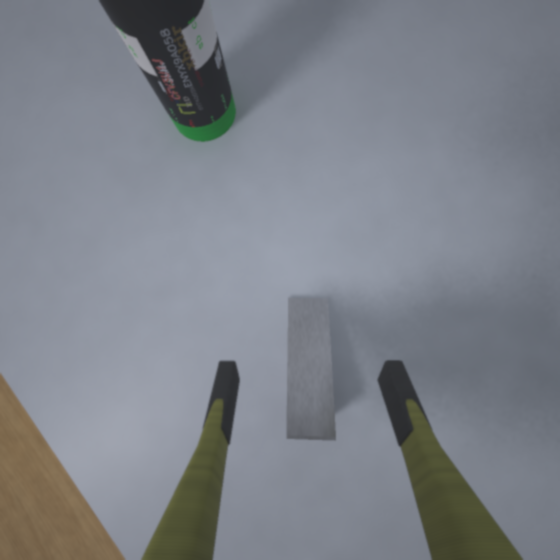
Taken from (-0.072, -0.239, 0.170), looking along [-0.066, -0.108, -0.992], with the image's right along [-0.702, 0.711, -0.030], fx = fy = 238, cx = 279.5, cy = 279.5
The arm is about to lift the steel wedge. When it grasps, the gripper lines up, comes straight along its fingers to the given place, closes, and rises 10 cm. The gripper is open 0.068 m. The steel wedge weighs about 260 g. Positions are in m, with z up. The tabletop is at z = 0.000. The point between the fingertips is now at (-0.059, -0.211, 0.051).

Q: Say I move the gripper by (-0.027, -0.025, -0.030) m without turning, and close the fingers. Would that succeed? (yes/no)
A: no

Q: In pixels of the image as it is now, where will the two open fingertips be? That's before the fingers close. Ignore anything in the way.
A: (251, 296) and (360, 295)
